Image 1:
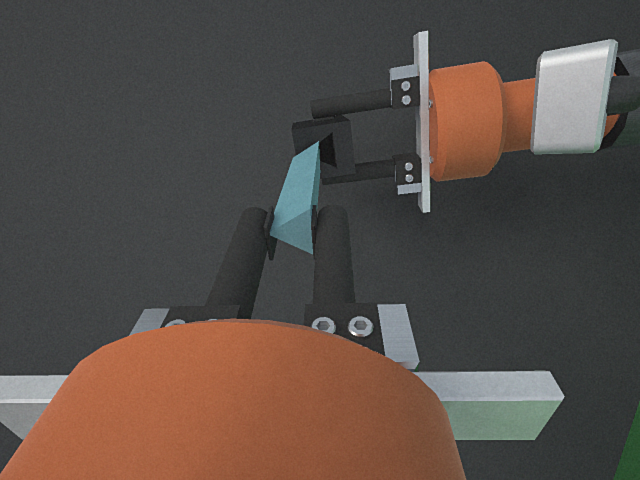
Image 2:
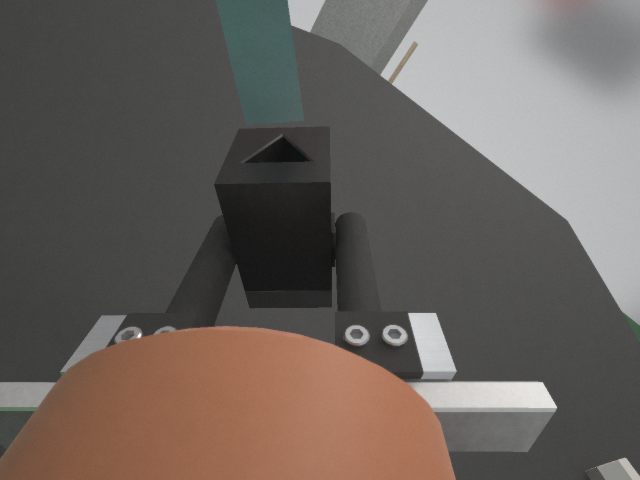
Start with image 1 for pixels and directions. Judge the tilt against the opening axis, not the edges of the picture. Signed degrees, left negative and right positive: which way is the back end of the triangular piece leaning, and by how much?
-5°

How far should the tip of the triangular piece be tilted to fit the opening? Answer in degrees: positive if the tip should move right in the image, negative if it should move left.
-5°

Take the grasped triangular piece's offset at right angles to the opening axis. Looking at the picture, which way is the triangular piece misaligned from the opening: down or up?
Down

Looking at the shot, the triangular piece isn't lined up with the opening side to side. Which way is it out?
Left

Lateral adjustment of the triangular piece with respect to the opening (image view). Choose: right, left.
Right

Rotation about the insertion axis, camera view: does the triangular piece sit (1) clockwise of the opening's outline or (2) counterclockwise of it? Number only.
1

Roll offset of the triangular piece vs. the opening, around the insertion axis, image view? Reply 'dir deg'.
cw 6

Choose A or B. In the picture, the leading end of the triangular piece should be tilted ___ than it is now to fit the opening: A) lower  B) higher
A

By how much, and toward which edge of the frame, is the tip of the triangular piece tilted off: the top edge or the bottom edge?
5° toward the top edge
